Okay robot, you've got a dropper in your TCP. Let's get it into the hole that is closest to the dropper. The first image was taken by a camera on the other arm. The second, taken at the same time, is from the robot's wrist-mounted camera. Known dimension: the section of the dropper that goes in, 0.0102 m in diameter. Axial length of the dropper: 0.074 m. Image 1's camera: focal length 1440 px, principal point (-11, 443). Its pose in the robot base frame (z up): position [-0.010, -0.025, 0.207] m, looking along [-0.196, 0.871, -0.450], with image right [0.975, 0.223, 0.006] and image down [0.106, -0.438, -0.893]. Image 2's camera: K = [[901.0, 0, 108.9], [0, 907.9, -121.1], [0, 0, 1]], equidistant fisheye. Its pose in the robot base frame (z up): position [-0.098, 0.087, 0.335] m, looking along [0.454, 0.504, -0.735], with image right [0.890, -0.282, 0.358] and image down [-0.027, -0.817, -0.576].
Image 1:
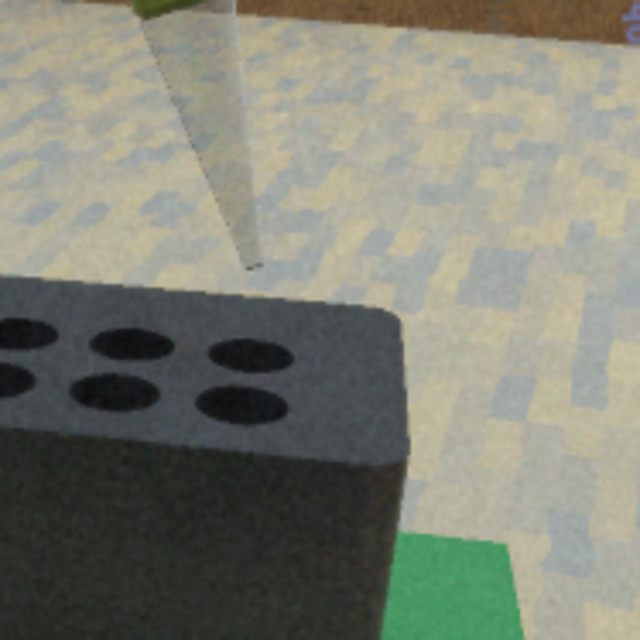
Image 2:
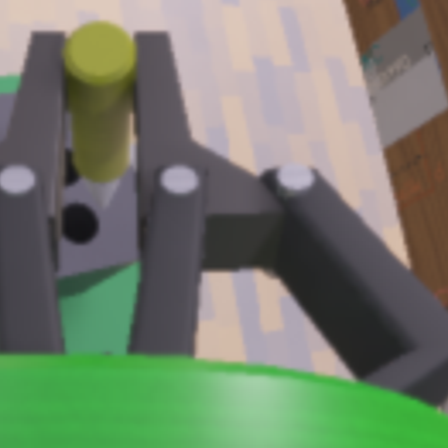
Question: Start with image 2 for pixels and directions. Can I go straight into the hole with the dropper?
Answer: No. Swing the dropper's tail end 21.0° right, pivoting on its tip. Then slide it straight in.
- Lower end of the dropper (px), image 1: (254, 267)
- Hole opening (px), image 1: (241, 404)
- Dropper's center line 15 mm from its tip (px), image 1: (218, 131)
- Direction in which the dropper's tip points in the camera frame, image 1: [0.30, 0.92, 0.25]
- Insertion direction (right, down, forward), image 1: [-0.01, 0.89, 0.45]
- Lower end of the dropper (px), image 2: (102, 204)
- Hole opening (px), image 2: (78, 223)
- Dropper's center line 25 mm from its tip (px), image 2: (102, 164)
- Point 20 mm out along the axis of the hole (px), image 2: (108, 199)
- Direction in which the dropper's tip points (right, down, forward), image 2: [0.00, 0.62, 0.78]
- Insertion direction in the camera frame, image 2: [-0.36, 0.58, 0.73]
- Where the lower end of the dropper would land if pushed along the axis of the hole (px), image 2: (78, 223)
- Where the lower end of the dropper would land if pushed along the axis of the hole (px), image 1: (241, 404)
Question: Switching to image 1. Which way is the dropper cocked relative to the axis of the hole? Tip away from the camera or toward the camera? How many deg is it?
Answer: Toward, 7.7°
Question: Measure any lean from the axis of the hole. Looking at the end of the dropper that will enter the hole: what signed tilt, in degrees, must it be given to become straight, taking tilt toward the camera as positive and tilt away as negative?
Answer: -7.7°
